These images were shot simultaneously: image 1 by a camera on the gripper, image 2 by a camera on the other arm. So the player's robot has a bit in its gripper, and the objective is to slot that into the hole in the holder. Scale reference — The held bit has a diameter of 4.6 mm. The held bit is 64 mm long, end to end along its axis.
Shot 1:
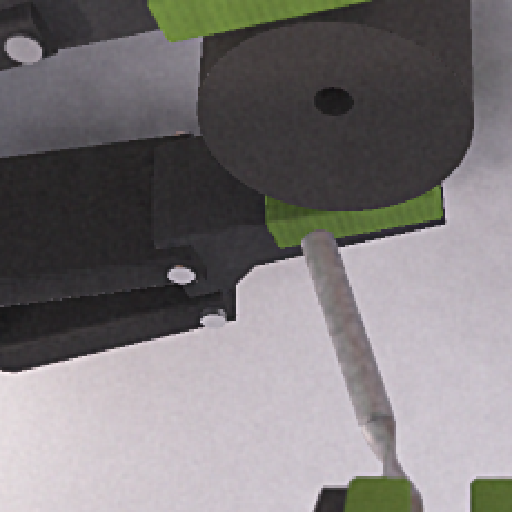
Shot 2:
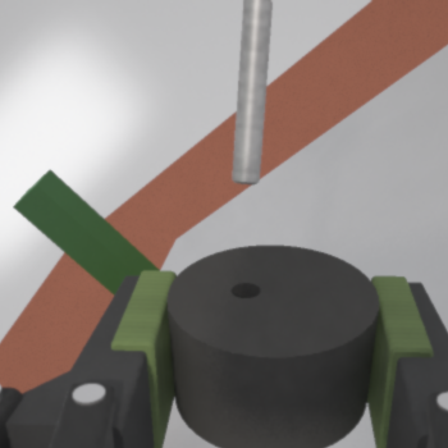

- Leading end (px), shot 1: [316, 238]
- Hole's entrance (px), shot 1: [333, 101]
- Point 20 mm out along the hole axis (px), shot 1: [330, 220]
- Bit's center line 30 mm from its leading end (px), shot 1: [380, 431]
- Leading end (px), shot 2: [245, 183]
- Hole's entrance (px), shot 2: [245, 290]
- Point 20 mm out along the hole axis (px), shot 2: [245, 192]
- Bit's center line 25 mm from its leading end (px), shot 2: [256, 24]
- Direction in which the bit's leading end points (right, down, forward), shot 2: [-0.08, 0.96, 0.28]
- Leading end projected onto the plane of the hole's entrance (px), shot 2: [245, 296]
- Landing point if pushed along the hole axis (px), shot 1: [320, 104]
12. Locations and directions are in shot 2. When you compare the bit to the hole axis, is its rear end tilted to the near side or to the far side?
Far side
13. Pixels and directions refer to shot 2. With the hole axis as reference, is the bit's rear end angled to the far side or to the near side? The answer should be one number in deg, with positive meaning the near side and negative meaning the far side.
-16.3
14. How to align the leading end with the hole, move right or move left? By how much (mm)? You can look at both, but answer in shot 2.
0.0 mm
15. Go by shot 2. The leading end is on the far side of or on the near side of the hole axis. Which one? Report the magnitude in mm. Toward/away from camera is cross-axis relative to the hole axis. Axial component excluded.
Near side, 2.0 mm
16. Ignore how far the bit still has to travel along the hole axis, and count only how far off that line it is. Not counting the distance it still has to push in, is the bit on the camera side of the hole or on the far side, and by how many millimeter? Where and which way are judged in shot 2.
On the camera side, 2.0 mm.
